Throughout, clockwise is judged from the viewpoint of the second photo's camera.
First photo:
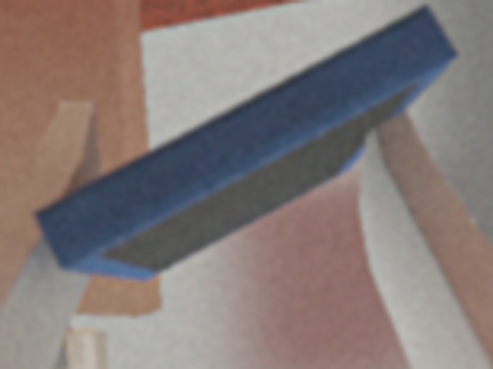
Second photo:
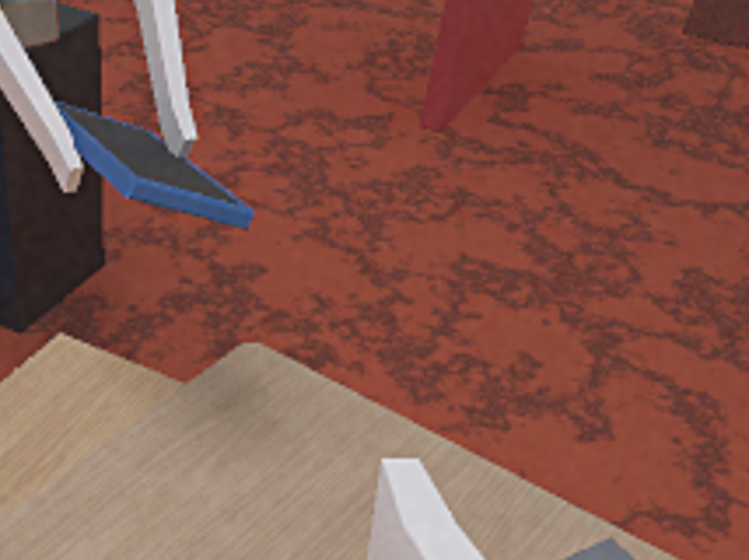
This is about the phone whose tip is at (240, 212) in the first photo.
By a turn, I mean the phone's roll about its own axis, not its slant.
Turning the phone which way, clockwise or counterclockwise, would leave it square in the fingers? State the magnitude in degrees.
Counterclockwise, 28°
